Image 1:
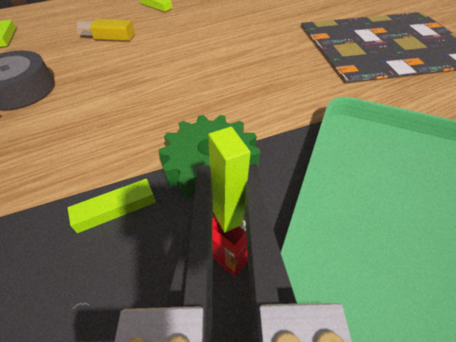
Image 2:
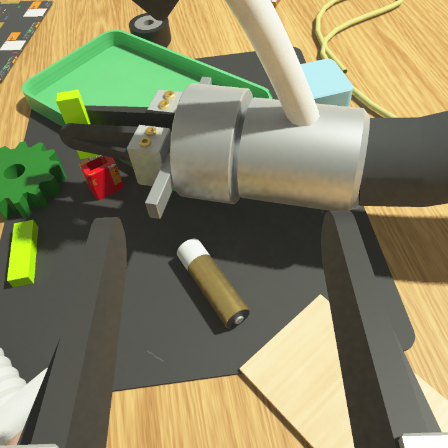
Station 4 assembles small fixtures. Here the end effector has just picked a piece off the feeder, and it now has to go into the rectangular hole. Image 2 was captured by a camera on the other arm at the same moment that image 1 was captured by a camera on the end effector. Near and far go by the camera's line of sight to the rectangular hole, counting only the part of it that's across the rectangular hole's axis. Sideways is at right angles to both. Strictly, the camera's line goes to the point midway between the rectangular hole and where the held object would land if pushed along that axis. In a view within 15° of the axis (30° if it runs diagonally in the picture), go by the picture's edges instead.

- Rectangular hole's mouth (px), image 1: (229, 229)
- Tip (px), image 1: (226, 216)
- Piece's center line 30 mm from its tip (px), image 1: (228, 165)
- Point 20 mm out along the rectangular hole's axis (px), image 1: (228, 202)
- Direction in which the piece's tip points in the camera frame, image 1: [-0.02, 0.64, 0.77]
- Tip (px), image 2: (90, 153)
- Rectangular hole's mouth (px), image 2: (96, 162)
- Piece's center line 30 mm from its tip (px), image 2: (73, 110)
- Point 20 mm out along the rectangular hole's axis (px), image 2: (86, 137)
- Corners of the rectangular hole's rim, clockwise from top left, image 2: (85, 163), (102, 155), (108, 162), (90, 170)
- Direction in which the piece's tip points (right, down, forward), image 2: [0.07, 0.63, 0.77]
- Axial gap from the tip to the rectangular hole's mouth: 8.3 mm
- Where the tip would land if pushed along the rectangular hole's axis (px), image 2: (94, 163)
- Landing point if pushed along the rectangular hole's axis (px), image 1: (226, 227)
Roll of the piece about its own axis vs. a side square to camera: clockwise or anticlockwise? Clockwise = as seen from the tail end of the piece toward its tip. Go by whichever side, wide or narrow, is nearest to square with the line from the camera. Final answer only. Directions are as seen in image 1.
Anticlockwise
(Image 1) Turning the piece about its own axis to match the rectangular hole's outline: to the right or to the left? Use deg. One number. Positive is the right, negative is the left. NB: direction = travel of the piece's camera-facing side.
24
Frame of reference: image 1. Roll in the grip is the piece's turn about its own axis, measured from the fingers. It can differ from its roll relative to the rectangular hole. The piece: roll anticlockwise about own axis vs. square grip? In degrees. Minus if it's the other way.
25
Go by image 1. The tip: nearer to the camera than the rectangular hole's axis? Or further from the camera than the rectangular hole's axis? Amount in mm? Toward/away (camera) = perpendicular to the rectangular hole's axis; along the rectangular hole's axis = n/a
Further, 1.1 mm
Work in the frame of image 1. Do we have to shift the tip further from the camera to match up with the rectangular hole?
No
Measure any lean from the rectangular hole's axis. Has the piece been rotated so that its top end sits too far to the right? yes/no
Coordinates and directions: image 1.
yes
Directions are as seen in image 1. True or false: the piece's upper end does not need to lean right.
true
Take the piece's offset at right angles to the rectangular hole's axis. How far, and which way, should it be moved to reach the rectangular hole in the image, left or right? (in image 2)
1.5 mm right
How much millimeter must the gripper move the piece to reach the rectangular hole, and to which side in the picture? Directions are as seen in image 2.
1.5 mm to the right
